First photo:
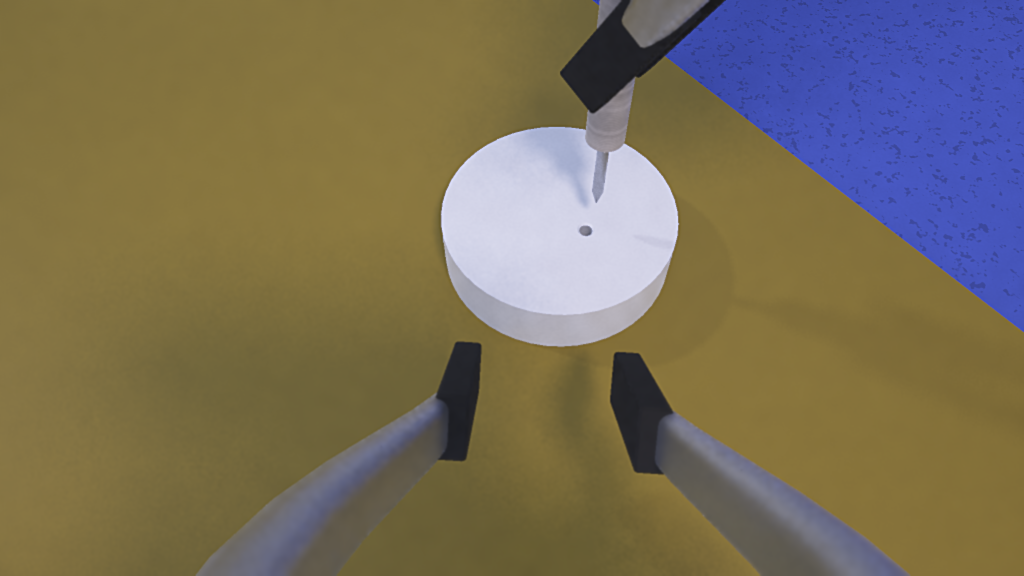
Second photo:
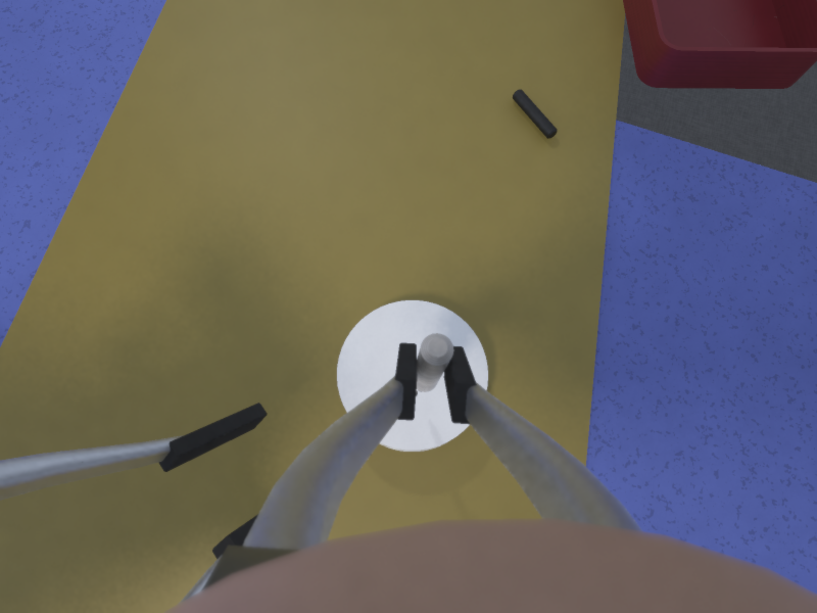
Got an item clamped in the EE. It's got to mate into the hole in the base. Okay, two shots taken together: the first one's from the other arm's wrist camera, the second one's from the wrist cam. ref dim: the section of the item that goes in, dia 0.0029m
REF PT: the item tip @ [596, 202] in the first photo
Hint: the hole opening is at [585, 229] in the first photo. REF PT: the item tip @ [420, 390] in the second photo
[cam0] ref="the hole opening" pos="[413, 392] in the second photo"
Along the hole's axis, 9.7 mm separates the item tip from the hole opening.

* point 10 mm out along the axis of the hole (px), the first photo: [588, 205]
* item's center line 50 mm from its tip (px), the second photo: [432, 361]
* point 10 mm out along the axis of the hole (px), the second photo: [414, 388]
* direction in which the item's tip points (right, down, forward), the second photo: [-0.05, 0.34, 0.94]
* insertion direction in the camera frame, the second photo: [-0.02, 0.32, 0.95]
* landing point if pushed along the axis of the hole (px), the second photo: [419, 394]
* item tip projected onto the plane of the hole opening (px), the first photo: [593, 225]
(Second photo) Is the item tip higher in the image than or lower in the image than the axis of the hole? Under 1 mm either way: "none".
none
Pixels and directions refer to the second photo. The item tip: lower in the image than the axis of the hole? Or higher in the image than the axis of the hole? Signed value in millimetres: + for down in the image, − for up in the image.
1
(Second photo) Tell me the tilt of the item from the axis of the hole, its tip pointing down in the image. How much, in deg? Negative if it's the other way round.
1
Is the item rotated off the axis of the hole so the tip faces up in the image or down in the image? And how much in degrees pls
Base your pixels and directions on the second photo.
down, 1 degree
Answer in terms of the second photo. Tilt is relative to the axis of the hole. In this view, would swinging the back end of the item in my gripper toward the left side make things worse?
No
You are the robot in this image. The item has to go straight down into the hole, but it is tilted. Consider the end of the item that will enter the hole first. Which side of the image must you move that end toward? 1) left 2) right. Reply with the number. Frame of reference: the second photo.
2
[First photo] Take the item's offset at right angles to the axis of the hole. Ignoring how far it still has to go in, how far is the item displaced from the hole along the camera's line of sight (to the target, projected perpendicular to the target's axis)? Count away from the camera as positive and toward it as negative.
+2 mm
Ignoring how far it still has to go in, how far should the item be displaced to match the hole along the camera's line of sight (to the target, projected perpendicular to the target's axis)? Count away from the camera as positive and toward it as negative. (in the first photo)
-2 mm
